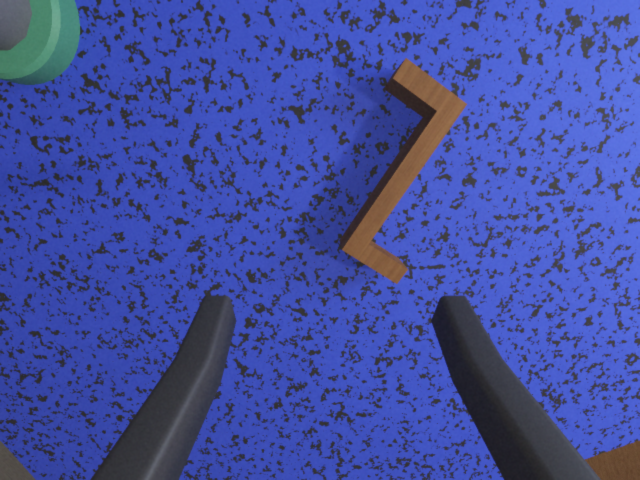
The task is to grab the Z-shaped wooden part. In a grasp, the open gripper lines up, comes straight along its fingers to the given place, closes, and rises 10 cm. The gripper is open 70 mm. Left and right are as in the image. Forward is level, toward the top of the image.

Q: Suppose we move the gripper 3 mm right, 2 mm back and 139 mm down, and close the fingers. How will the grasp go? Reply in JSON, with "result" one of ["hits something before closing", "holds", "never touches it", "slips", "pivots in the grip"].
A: {"result": "hits something before closing"}
